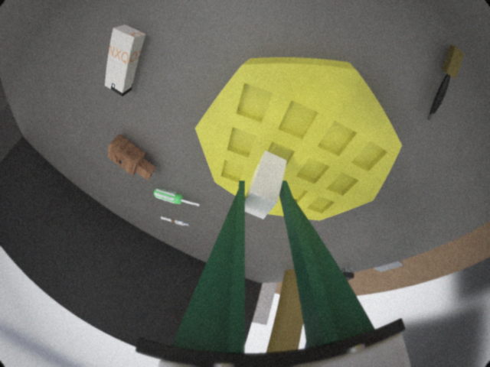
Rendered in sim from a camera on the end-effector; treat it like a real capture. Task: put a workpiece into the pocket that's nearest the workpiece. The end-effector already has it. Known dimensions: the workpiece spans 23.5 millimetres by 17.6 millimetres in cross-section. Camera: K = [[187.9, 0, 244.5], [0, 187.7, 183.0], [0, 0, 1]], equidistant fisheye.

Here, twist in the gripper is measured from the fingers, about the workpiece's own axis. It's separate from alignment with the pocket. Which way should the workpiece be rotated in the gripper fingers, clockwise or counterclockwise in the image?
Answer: Counterclockwise

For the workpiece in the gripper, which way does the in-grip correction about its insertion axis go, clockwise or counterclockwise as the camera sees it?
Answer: counterclockwise

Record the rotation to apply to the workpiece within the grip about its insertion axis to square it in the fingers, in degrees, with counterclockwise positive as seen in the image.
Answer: +16°

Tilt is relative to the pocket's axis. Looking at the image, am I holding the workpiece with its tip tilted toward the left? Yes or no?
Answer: No

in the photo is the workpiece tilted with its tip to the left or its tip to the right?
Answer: right

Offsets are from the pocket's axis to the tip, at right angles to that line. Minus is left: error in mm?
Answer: -4.4 mm

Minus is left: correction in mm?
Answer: 4.4 mm

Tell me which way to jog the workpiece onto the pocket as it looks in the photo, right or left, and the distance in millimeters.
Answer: Right, 4.4 millimeters
